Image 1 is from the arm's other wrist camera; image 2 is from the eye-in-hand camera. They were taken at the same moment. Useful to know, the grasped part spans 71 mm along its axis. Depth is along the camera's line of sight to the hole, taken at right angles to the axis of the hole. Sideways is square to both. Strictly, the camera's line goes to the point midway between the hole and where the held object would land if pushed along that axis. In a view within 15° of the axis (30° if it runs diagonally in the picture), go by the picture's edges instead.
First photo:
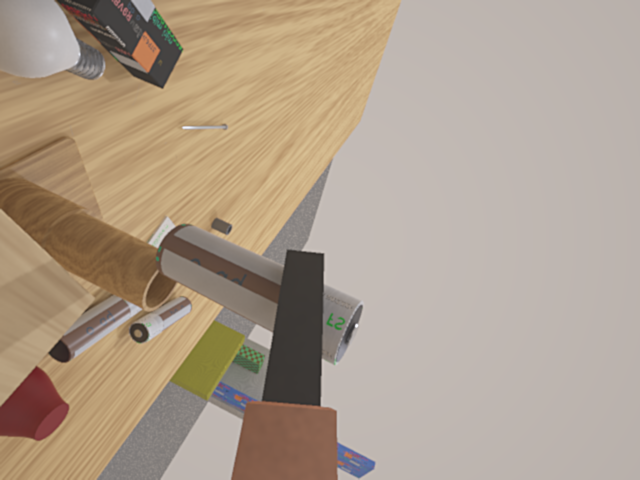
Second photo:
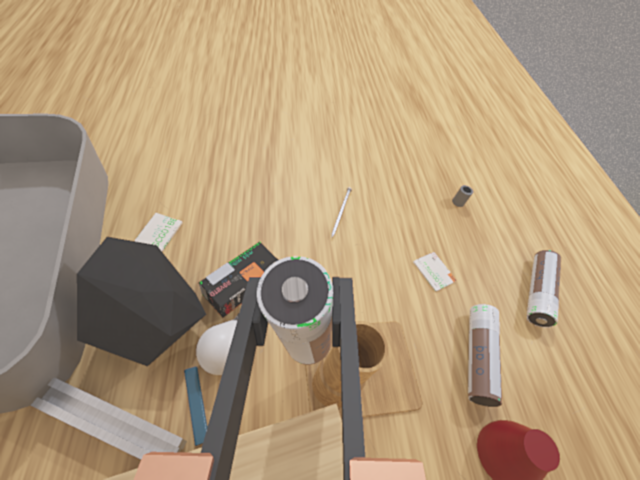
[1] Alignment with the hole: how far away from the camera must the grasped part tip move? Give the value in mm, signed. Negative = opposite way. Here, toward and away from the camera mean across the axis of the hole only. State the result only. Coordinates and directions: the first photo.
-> 24.2

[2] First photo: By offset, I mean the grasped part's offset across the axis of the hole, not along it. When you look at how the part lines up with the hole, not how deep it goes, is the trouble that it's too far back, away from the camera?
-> No

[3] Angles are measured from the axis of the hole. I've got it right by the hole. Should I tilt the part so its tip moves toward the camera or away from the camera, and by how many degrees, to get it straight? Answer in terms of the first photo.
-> Tip toward the camera, 13°

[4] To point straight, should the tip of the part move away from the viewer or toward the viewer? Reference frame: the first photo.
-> toward
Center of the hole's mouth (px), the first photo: [163, 284]
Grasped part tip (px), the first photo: [178, 249]
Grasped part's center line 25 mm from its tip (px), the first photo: [232, 275]
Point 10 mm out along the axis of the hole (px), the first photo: [184, 294]
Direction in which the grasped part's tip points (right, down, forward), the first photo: [-0.88, -0.35, 0.32]
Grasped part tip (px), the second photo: [308, 340]
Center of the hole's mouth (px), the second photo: [363, 345]
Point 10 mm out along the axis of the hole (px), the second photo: [368, 338]
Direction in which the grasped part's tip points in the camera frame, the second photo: [0.03, 0.46, 0.89]
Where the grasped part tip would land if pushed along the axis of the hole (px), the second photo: [306, 346]
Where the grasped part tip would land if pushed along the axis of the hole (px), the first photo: [157, 239]
